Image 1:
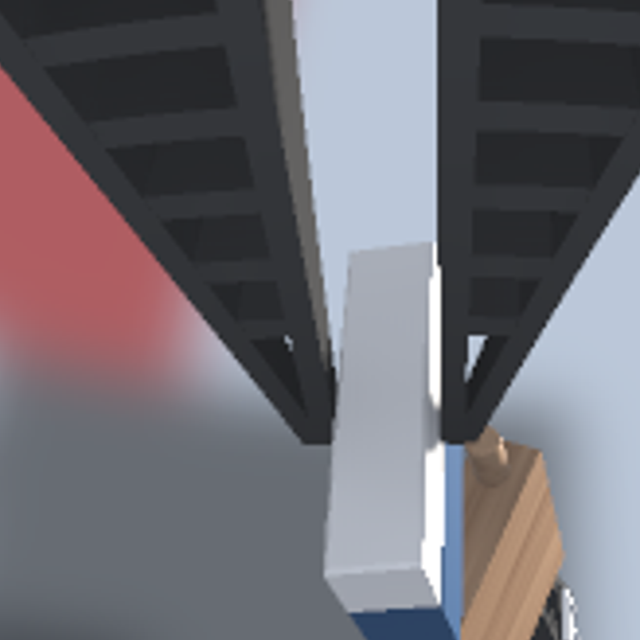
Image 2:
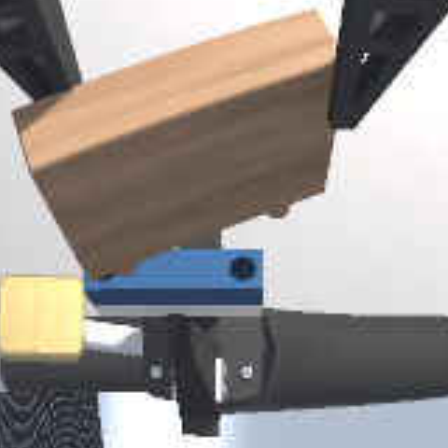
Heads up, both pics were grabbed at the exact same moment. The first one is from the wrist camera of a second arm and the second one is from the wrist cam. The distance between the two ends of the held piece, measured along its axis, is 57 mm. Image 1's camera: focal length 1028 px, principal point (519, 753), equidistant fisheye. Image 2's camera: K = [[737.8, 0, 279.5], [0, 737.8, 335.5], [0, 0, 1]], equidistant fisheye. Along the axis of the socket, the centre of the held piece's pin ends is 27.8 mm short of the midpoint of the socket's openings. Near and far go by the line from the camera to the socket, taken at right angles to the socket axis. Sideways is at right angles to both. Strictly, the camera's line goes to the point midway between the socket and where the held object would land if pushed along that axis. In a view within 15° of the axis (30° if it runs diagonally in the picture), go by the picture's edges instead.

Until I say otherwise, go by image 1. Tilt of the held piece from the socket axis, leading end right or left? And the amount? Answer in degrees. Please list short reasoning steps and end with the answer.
Leading end at (439, 527)
30 mm back along its center line: (472, 601)
If it were straight, that would be at (469, 602)
The difference has a component of 3.4 px right
At about 5.3 px/mm, that's 3.4 / 5.3 = 0.6 mm
Its back end leans asin(0.6 / 30) = 1° that way, so its leading end points left
So: 1° left

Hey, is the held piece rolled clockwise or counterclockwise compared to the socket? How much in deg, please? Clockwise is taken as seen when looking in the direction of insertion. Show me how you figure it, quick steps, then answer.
Across its leading end, its midline runs from (423, 522) to (456, 532)
Matched to the socket, that would run from (422, 529) to (457, 525)
So it's rolled about 23° counterclockwise
So: 23° counterclockwise

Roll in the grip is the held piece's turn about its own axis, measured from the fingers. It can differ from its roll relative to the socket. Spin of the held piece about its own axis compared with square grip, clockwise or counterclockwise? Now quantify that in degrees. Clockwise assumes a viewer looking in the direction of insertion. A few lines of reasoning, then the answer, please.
Across its leading end, its midline runs from (423, 522) to (456, 532)
Square in the fingers, that would run from (422, 529) to (457, 525)
So it's rolled about 23° counterclockwise
So: 23° counterclockwise

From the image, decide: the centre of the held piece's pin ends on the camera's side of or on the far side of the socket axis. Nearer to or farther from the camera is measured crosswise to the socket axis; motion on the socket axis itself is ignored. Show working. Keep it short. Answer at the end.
Image 1: leading end at (439, 527), socket at (422, 491)
Image 2: leading end at (201, 235), socket at (172, 268)
Let g be the gap along the axis, d the offset away from image 1's camera, and s the offset to the right in image 1
s ≈ 0.4 mm
In image 1 it looks 6.6 mm out along the axis: 0.54 g - 0.84 d = 6.6
In image 2 it looks 8.2 mm across the axis (right is positive): 0.8 d + 0.6 s = 8.2
Solving: g = 27.7 mm, d = 9.9 mm
So: Far side
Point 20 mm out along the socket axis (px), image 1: (448, 556)
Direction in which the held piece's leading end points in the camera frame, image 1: [-0.14, -0.27, -0.95]
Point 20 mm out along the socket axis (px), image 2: (163, 238)
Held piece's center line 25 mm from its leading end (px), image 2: (193, 180)
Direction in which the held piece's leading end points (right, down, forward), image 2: [-0.03, 0.29, 0.96]
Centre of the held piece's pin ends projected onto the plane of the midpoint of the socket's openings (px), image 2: (208, 279)
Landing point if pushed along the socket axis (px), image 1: (403, 434)

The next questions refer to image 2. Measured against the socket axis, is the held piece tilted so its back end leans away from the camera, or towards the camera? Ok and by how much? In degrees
1° away

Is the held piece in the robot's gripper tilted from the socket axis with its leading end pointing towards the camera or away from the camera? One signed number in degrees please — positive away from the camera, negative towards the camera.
-1

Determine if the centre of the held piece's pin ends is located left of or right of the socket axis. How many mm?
8.6 mm right

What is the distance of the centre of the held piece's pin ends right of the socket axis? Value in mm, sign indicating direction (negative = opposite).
8.6
